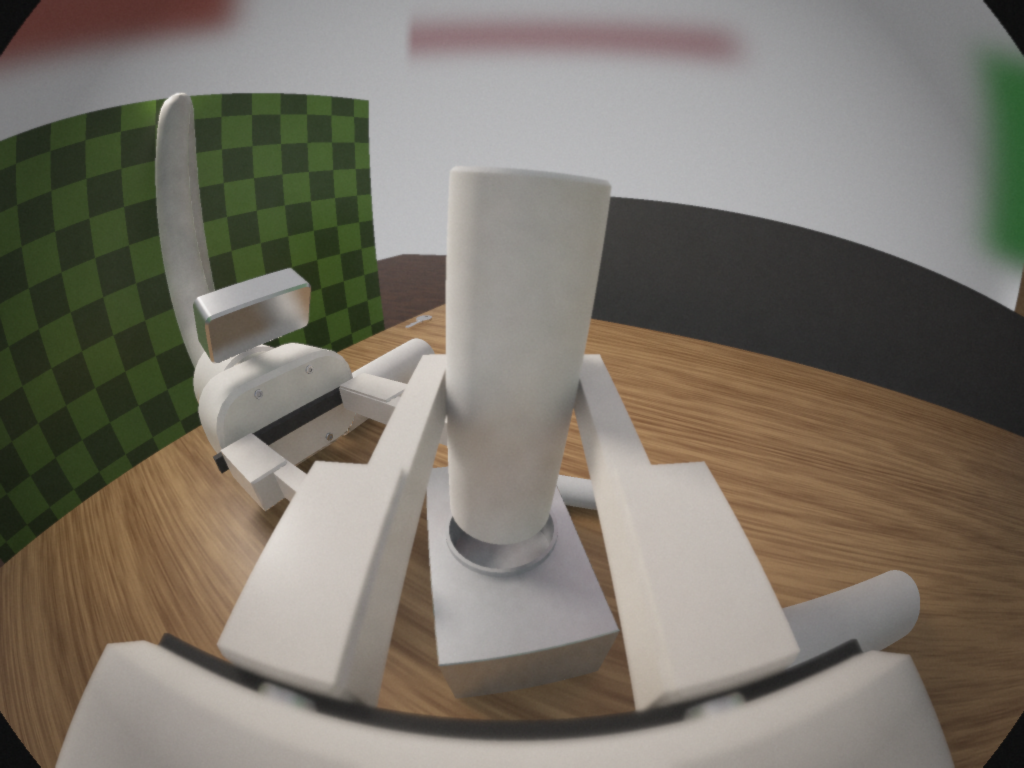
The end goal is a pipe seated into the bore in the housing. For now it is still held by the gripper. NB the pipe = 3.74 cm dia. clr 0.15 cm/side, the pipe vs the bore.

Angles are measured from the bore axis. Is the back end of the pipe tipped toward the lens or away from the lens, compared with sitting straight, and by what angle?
Toward the lens, 4°
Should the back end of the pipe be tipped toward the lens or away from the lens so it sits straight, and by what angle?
Away from the lens, 4°
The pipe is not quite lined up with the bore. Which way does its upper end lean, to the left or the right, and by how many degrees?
To the right, 5°
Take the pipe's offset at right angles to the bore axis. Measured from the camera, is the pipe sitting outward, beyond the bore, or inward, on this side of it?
Outward
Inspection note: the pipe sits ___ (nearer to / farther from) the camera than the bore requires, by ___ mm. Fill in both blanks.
Farther from, 3.3 mm
